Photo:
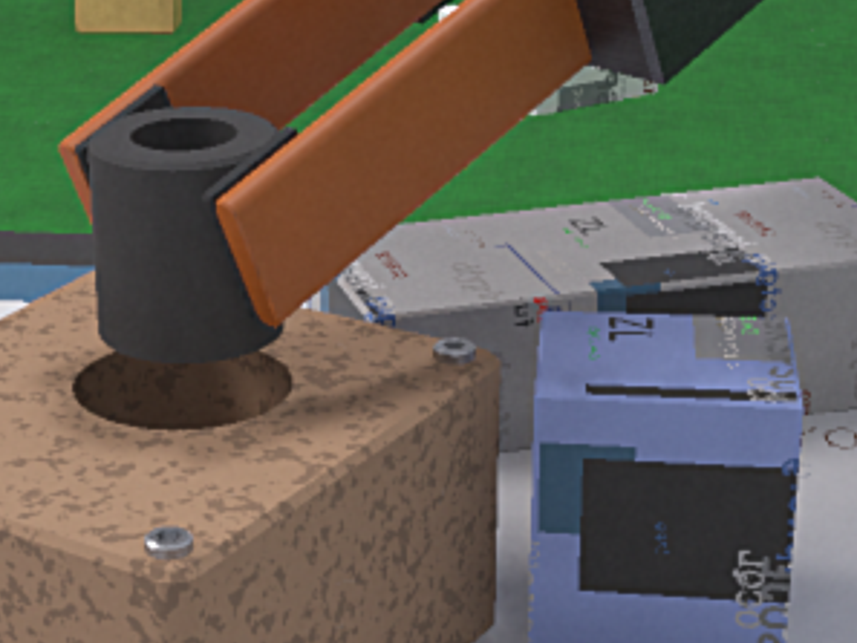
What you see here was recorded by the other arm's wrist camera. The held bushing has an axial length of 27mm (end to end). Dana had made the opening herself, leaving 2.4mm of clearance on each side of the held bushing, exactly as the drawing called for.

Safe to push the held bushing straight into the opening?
Yes. It's lined up and straight, so guide it straight in.
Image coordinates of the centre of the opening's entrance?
(182, 383)
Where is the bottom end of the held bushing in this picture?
(191, 326)
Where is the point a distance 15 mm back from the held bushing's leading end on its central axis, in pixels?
(187, 221)
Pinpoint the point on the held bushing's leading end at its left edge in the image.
(98, 330)
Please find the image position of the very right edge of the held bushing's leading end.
(284, 322)
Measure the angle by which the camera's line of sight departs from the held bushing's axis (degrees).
67.4
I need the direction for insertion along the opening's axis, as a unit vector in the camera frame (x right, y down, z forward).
[0.07, 0.92, 0.38]
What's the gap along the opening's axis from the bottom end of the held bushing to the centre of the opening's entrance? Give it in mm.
7.8 mm
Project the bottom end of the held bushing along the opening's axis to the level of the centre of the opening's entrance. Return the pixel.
(192, 379)
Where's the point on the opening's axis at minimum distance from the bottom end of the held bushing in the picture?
(180, 329)
